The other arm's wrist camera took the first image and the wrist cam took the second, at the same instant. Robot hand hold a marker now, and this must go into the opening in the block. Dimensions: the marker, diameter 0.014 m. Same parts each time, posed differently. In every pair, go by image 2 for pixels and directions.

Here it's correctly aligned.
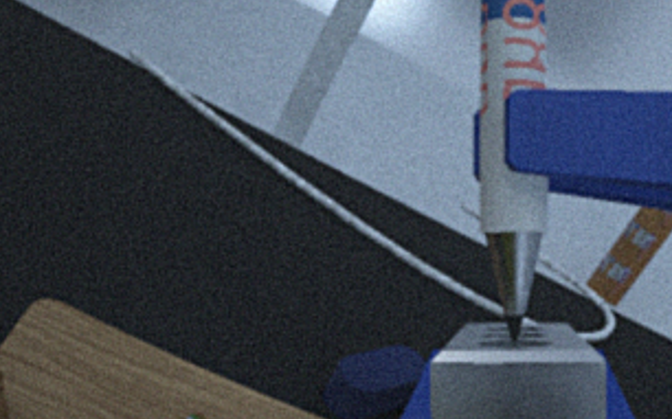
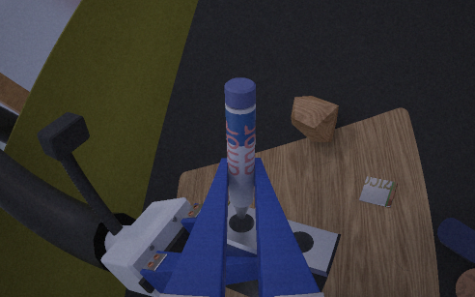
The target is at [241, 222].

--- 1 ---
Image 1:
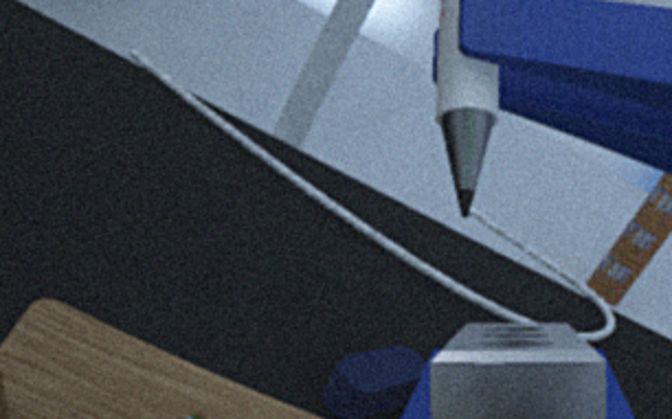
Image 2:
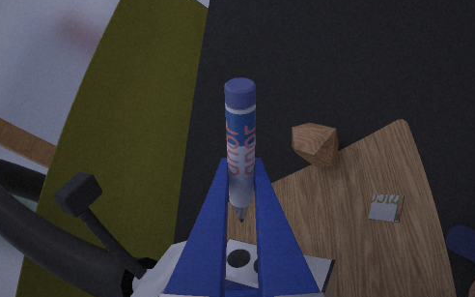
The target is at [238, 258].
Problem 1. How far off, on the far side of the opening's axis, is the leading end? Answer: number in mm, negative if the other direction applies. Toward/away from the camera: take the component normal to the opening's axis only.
6.4
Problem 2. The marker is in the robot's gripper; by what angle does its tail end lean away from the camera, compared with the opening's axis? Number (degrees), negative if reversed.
-7
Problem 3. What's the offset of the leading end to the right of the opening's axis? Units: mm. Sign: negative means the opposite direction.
8.5
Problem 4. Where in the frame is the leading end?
[241, 222]
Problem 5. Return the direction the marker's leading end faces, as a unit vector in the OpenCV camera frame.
[0.03, 0.87, 0.50]
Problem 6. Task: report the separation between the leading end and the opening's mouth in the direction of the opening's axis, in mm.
26.4 mm

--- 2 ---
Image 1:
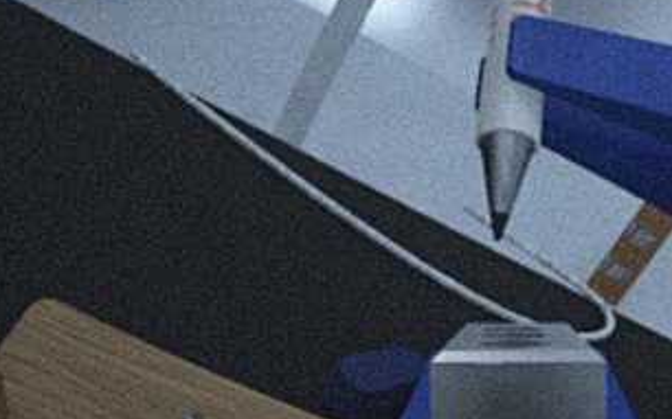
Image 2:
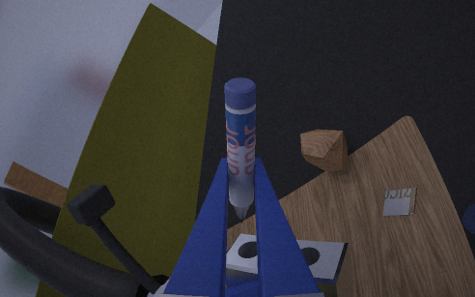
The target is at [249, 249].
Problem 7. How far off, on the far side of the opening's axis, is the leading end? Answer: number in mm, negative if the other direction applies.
3.7
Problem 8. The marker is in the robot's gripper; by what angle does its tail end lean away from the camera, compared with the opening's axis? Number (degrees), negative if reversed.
-16
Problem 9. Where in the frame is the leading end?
[241, 222]
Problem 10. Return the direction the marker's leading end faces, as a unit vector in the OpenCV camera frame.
[0.03, 0.87, 0.50]
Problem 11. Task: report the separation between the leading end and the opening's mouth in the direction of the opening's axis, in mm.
21.2 mm

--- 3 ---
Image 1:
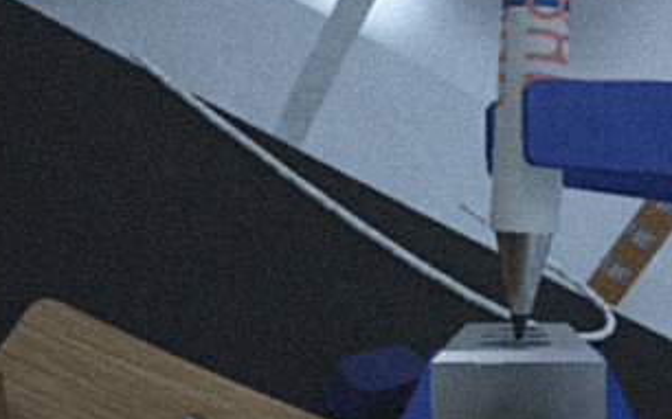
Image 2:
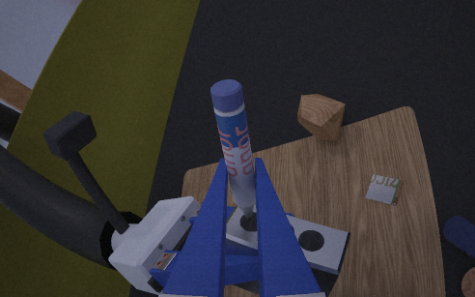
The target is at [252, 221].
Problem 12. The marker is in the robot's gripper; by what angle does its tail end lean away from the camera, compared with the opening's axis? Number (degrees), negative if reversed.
-1
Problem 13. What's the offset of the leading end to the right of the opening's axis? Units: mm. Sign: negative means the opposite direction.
-1.8
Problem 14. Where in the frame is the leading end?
[249, 220]
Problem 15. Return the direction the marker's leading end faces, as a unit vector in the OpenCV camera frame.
[0.15, 0.85, 0.50]
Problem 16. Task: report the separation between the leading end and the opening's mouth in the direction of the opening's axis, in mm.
1.0 mm

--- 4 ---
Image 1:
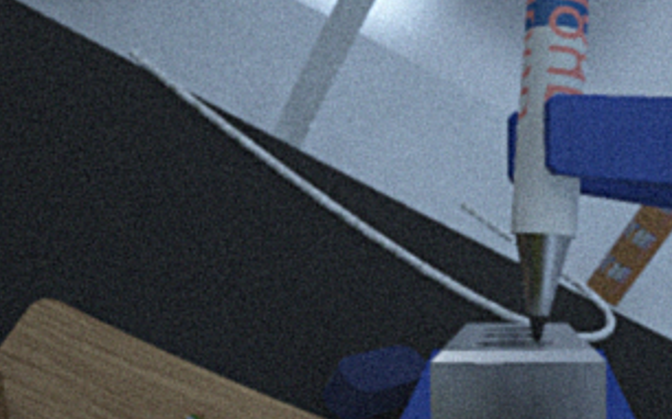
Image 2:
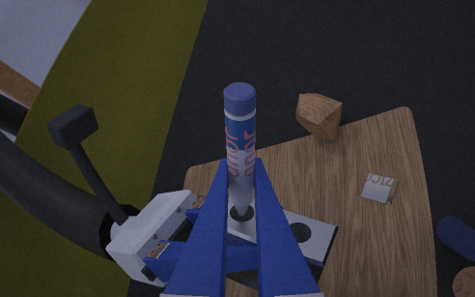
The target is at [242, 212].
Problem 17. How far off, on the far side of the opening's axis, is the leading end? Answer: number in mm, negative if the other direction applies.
-5.1
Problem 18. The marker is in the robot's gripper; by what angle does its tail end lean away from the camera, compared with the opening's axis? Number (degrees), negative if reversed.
-5
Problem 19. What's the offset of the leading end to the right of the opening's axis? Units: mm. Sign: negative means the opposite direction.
-0.1
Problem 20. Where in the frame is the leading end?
[241, 218]
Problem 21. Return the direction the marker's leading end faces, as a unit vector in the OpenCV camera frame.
[0.03, 0.83, 0.56]
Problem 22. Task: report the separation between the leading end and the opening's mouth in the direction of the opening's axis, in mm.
0.2 mm
